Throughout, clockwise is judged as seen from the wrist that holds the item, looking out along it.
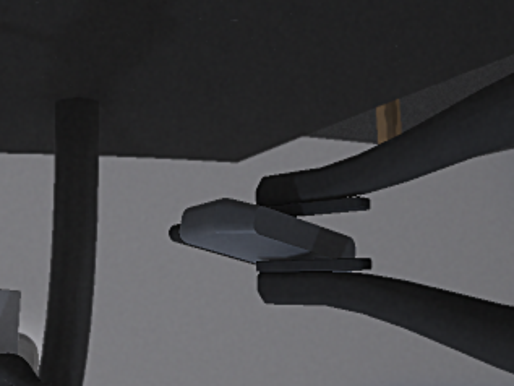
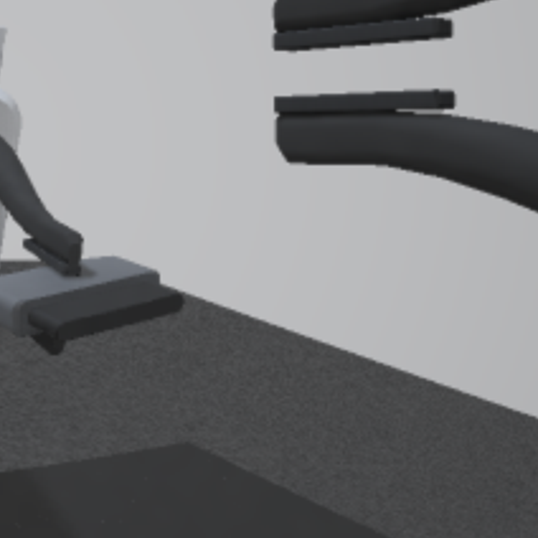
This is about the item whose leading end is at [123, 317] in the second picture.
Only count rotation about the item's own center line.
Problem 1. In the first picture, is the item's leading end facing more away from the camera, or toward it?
away
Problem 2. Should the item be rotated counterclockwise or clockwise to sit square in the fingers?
counterclockwise
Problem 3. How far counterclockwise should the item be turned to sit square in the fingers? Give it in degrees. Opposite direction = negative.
+13
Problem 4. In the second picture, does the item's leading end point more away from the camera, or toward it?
toward
